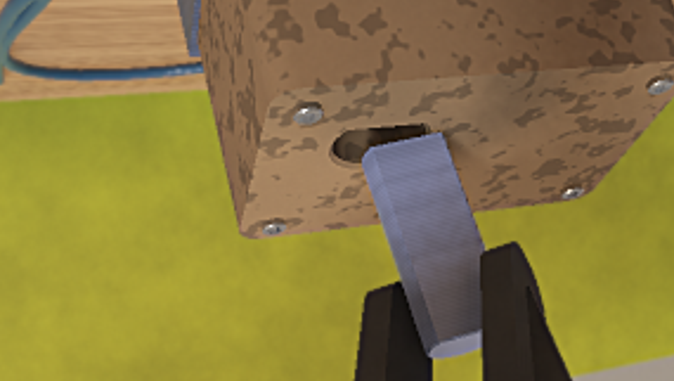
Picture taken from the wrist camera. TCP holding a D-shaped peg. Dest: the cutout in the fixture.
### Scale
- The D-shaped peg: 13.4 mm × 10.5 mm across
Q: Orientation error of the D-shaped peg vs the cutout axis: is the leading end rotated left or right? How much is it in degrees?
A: Left, 4°
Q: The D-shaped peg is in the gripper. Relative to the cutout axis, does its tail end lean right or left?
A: Right
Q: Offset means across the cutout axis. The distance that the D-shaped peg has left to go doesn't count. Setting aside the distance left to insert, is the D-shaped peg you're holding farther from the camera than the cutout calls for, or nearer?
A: Farther
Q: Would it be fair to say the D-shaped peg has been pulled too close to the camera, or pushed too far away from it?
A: pushed
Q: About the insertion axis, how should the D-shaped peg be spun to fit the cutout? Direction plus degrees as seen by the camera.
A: CW 6°
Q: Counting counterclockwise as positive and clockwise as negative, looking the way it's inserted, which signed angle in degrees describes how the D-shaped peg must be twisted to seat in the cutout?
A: -6°
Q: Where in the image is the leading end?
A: [402, 149]
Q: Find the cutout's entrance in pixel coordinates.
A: [380, 143]
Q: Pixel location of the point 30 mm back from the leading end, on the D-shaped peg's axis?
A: [466, 330]
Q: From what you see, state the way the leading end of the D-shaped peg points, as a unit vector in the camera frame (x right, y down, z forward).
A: [-0.32, -0.91, 0.25]
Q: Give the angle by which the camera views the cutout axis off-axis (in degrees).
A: 63°
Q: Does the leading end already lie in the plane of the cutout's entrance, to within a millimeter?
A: Yes
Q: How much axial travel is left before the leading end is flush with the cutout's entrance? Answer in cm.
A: 0.1 cm
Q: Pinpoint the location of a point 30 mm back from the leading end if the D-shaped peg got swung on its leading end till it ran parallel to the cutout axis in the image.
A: [453, 332]
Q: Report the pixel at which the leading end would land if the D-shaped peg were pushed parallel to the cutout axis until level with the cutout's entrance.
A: [401, 146]
